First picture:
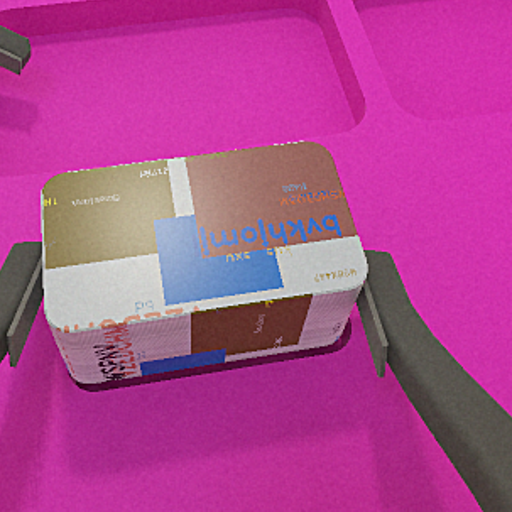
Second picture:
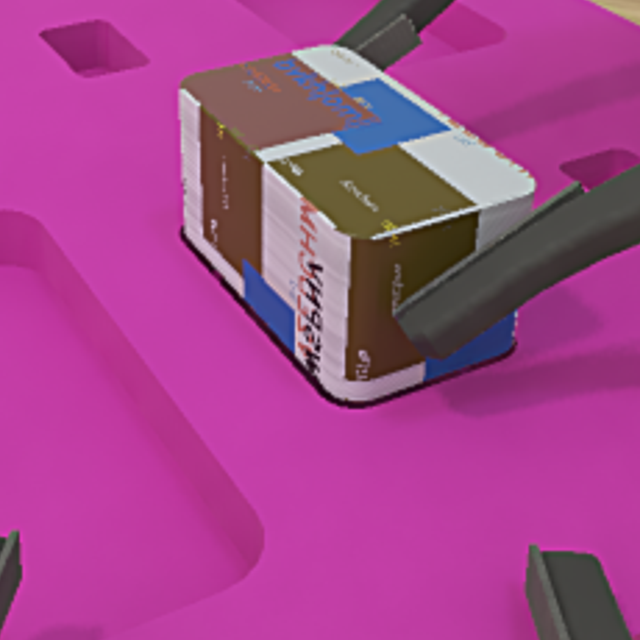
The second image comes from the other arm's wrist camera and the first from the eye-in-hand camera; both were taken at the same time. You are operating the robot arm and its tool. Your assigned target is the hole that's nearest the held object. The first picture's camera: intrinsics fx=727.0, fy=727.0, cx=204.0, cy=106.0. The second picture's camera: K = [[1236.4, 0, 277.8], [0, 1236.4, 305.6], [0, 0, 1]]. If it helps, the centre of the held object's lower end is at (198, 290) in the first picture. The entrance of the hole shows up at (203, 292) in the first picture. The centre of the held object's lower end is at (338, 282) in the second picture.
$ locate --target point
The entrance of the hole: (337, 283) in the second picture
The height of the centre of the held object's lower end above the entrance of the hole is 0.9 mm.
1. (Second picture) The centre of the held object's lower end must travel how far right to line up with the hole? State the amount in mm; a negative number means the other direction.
-0.2

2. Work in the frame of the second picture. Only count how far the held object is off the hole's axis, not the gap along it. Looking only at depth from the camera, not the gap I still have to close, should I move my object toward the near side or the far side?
Toward the far side.

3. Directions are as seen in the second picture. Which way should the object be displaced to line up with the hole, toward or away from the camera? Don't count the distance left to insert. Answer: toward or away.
away

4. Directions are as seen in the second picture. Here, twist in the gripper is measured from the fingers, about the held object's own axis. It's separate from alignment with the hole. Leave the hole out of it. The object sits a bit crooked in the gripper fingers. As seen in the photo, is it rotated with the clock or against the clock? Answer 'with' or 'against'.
against

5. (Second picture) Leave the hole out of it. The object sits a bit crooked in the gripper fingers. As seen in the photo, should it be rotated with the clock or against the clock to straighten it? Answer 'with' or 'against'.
with

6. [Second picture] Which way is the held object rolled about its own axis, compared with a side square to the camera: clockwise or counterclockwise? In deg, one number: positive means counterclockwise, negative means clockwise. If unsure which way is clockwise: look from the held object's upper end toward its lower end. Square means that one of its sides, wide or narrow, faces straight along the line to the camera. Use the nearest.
32

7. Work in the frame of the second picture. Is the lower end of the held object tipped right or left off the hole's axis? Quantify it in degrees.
0°

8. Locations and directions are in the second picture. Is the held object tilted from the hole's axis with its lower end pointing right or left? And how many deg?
0°
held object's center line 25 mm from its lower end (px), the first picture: (199, 233)
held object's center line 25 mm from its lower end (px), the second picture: (344, 143)
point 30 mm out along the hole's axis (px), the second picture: (343, 115)
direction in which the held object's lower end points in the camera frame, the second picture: [-0.01, 0.82, 0.57]
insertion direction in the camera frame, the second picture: [0.00, 0.82, 0.58]
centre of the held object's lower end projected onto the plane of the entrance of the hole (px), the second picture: (338, 286)
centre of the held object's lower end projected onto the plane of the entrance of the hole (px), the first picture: (198, 292)
